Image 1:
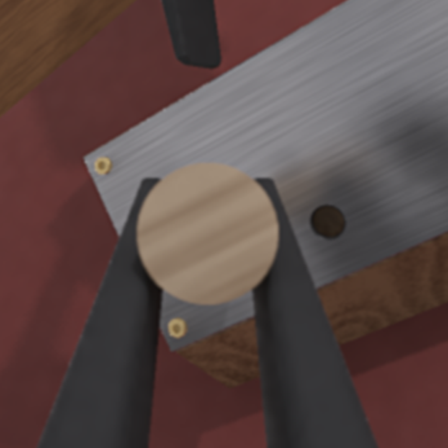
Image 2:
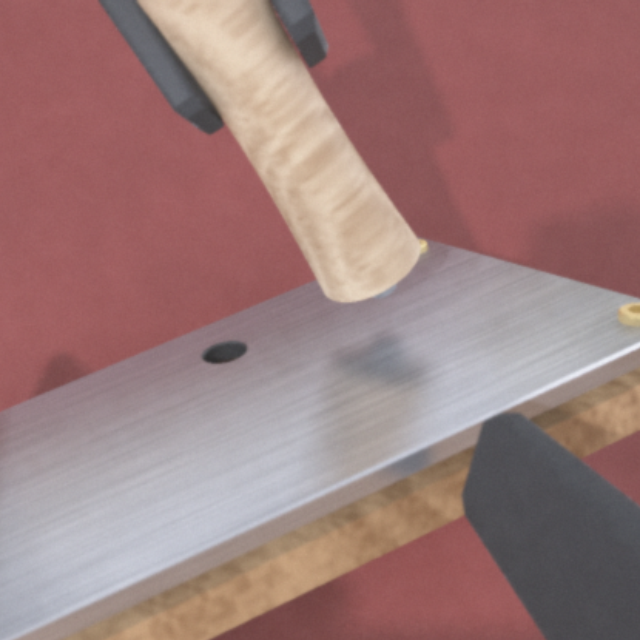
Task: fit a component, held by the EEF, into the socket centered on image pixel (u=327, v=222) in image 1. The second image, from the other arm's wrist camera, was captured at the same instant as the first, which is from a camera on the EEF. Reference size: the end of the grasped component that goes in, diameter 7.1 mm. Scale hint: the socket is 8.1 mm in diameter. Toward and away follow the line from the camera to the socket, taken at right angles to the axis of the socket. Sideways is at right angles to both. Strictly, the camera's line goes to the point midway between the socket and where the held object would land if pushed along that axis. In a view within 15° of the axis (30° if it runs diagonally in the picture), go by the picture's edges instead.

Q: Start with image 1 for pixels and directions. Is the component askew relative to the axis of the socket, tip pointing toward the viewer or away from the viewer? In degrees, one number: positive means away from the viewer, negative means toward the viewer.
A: 21.4

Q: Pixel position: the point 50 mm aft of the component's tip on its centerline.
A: (207, 231)

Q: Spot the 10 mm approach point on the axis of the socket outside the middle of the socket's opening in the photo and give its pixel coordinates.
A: (321, 228)

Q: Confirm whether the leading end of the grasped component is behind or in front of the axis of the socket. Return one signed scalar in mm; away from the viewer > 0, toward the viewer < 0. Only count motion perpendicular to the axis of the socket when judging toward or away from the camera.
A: 27

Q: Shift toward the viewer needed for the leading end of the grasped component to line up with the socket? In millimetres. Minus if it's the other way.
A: 27

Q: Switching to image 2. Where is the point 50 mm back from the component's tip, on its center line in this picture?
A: (240, 56)

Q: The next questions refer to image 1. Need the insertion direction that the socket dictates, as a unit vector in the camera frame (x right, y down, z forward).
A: [0.34, 0.01, 0.94]

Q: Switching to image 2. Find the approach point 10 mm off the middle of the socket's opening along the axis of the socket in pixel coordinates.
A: (213, 305)

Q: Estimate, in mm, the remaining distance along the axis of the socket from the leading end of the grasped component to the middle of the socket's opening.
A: 5 mm

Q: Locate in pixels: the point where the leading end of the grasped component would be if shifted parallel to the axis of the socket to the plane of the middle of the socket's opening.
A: (387, 315)

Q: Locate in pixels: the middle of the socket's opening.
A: (224, 352)

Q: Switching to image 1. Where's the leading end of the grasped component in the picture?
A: (207, 231)

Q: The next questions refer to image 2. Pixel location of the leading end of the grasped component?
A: (383, 289)

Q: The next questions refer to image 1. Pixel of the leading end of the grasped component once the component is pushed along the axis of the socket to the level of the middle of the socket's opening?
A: (214, 228)
